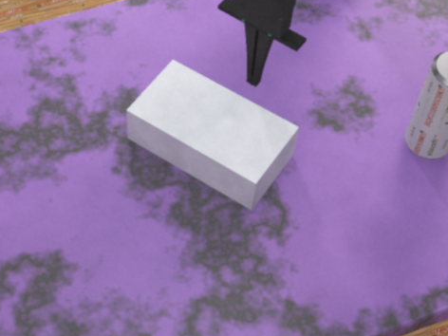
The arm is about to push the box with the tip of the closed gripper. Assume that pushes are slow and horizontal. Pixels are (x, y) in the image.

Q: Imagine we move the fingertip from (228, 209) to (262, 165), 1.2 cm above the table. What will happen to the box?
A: It slides, and turns counterclockwise by about 25° (seen from above).
